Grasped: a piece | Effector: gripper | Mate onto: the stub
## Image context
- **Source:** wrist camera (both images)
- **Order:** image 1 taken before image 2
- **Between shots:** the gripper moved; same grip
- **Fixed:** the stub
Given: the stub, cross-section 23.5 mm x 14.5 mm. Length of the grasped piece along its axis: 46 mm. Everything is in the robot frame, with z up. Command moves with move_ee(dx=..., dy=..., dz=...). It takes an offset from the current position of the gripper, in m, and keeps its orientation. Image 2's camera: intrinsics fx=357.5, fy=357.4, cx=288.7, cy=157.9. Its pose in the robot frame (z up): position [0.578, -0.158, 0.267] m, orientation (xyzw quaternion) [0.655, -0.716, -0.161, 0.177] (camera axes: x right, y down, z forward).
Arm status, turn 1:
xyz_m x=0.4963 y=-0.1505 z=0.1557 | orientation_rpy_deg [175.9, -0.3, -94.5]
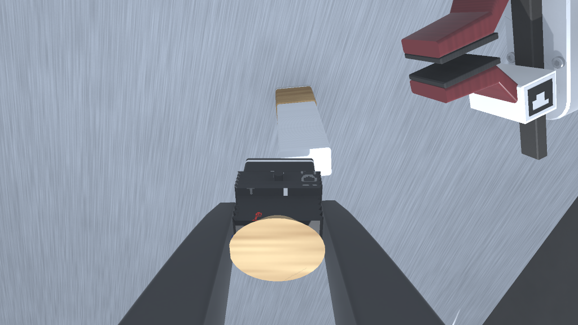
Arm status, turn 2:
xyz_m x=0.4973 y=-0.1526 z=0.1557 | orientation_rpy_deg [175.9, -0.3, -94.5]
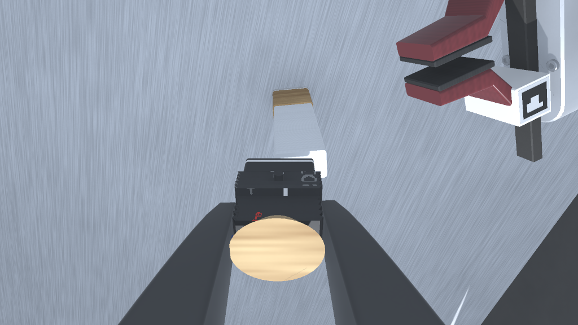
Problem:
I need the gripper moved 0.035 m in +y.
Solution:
move_ee(dx=0.0000, dy=0.0350, dz=0.0000)

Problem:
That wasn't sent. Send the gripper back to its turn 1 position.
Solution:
move_ee(dx=-0.0010, dy=0.0021, dz=0.0000)
